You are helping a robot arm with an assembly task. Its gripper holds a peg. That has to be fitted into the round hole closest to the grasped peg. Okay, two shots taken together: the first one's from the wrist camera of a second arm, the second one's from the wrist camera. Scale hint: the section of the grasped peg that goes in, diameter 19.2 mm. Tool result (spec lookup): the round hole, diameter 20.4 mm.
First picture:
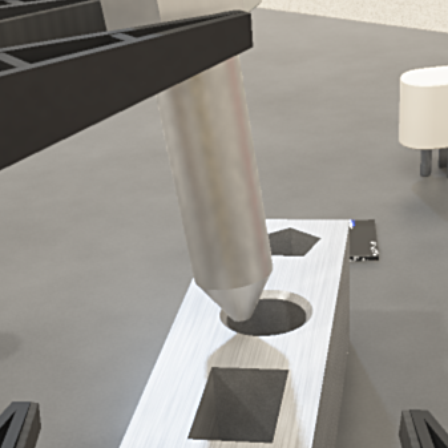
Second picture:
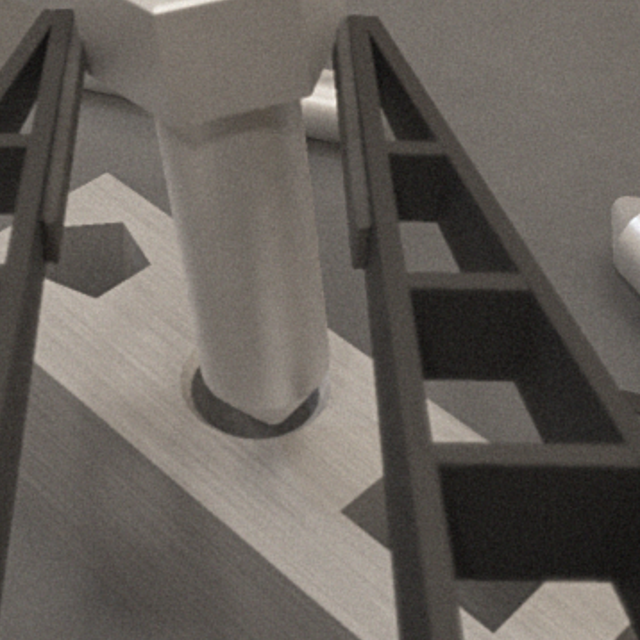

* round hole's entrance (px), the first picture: [266, 312]
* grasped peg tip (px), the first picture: [241, 317]
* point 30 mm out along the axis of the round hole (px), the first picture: [259, 200]
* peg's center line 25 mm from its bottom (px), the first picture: [223, 219]
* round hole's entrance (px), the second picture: [255, 381]
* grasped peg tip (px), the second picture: [273, 412]
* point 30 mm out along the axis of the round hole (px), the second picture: [262, 237]
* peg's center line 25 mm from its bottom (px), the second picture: [255, 293]
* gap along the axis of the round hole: 3.2 mm
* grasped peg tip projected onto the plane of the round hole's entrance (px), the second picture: [272, 426]
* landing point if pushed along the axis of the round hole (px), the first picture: [242, 328]
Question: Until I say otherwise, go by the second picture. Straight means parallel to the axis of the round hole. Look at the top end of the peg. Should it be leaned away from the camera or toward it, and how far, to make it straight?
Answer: Away from the camera, 2 degrees
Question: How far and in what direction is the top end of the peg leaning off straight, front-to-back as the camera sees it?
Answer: 2° toward the camera
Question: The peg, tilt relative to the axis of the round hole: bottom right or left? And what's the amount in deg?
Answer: 8° right
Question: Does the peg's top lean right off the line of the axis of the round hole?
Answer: no
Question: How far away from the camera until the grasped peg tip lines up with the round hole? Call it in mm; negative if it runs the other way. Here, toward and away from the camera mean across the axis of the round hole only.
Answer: 9.0
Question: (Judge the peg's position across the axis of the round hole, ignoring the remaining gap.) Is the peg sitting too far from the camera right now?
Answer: No
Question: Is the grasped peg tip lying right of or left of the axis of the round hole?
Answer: right
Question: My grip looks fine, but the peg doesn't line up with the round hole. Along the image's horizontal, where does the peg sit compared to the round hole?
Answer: To the right of it.
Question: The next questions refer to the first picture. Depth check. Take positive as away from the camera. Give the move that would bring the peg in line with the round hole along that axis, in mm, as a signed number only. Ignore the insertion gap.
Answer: +7.3
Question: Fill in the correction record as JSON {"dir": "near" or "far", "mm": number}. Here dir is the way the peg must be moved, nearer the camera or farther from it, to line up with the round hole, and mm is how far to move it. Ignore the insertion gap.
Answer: {"dir": "far", "mm": 7.3}
